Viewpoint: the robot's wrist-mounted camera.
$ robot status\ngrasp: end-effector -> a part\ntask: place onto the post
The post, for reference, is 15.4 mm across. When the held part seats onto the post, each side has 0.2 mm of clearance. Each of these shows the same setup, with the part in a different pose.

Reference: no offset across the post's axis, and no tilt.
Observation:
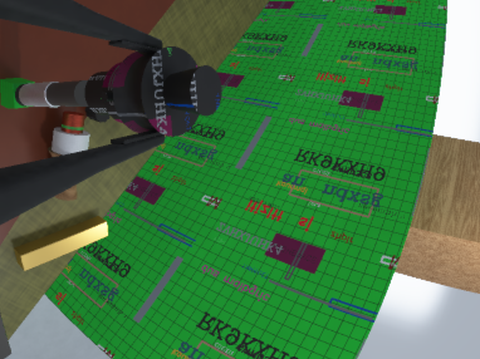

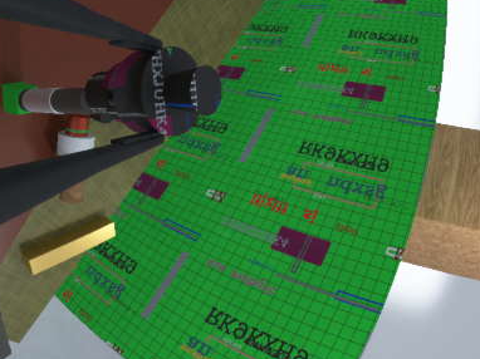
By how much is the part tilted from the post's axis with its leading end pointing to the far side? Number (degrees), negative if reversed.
0
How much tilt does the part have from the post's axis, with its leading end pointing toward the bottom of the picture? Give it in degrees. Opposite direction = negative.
0
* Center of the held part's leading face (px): x=102, y=93

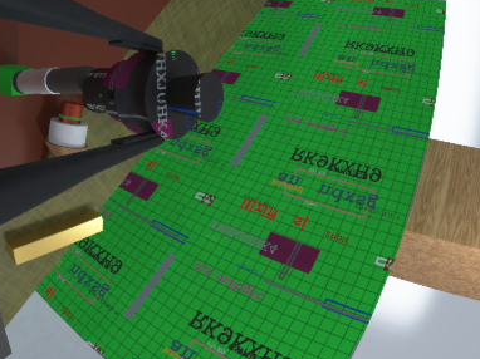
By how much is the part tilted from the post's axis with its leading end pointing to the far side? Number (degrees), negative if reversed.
-2
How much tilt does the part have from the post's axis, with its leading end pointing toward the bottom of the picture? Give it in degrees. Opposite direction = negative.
-2
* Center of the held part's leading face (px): x=99, y=89

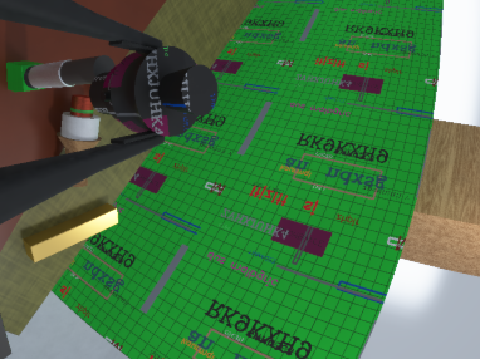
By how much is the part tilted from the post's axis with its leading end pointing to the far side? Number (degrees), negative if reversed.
+7
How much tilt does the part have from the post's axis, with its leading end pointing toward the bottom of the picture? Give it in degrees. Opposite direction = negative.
+1
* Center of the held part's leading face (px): x=107, y=93

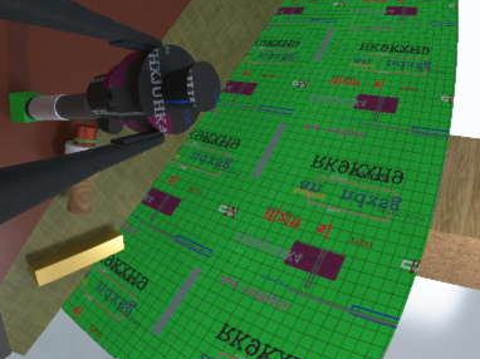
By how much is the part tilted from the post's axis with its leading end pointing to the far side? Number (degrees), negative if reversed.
0
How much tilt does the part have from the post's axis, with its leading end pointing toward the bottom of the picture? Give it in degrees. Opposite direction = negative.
0
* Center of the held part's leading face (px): x=104, y=95

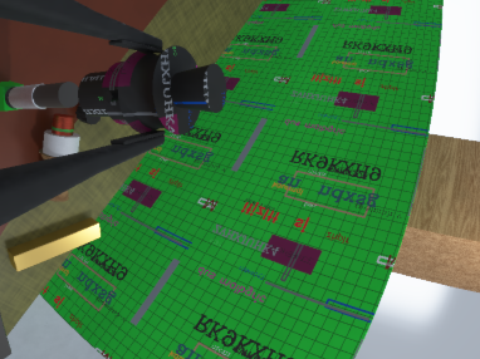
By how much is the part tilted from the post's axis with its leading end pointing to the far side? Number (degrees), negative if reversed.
-9
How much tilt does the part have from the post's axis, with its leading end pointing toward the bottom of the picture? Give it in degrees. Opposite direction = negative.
0
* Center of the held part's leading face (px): x=94, y=94

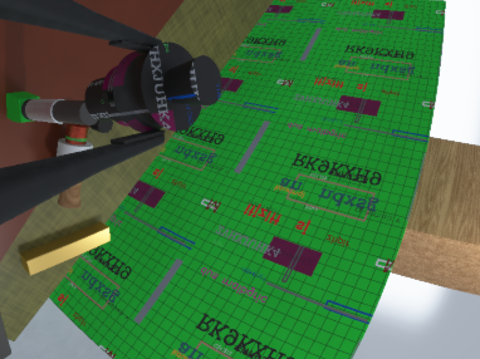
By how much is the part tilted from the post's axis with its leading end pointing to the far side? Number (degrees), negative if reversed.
0
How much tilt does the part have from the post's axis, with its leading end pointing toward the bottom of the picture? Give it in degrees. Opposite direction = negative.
+6
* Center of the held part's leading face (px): x=102, y=99

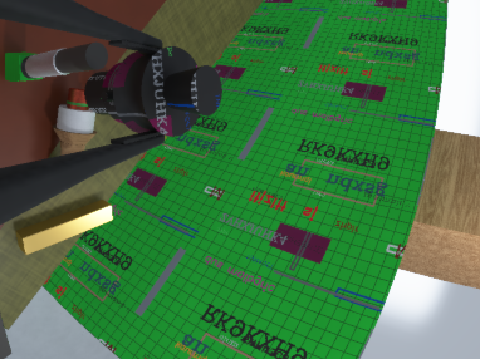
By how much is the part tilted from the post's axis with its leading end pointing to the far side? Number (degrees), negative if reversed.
0
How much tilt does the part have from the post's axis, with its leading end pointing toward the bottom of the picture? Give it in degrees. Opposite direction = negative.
0
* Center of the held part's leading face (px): x=102, y=93
